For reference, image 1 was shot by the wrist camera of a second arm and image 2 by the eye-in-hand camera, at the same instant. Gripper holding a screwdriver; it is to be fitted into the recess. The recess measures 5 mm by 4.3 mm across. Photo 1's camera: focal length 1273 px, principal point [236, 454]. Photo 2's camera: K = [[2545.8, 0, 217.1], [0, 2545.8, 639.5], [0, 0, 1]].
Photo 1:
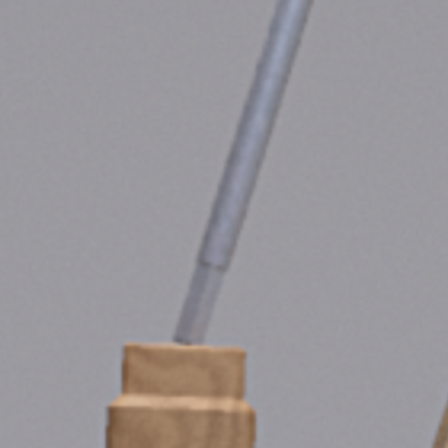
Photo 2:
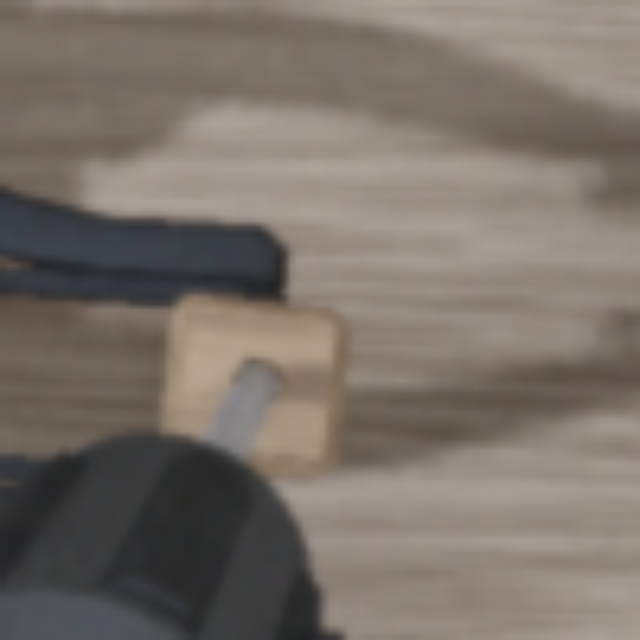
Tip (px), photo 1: [186, 345]
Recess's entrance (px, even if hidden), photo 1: [184, 350]
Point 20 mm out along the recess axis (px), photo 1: [191, 184]
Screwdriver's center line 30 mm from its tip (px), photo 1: [262, 102]
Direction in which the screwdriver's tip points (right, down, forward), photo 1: [-0.30, 0.95, 0.08]
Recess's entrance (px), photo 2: [257, 382]
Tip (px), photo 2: [257, 384]
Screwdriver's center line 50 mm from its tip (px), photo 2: [197, 503]
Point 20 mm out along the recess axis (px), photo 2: [264, 366]
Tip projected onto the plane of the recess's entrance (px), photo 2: [257, 384]
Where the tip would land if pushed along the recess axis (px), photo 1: [186, 351]

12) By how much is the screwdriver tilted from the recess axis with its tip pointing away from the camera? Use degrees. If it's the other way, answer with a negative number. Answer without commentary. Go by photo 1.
6

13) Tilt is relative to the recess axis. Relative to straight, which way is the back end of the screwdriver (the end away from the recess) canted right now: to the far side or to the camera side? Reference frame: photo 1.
Camera side

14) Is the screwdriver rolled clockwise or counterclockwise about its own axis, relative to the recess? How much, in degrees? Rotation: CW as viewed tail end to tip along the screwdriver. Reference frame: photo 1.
Hard to tell from this view: somewhere between 17° clockwise and 19° counterclockwise. I'd look again from closer, or from another side.

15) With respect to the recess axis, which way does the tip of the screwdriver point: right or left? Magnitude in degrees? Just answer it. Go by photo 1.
Left, 15°

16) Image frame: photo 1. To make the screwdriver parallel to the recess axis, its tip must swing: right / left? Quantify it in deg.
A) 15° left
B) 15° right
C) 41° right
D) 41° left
B
